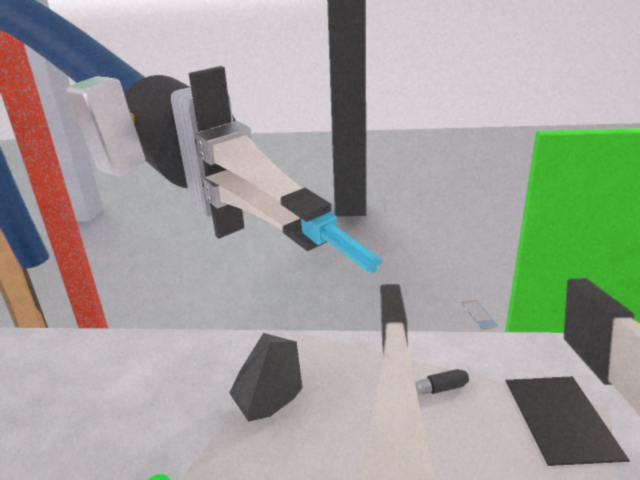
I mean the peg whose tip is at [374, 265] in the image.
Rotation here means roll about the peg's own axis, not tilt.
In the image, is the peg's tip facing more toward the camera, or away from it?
toward
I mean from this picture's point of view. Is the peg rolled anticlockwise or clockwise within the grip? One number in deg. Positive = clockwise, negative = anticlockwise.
-3
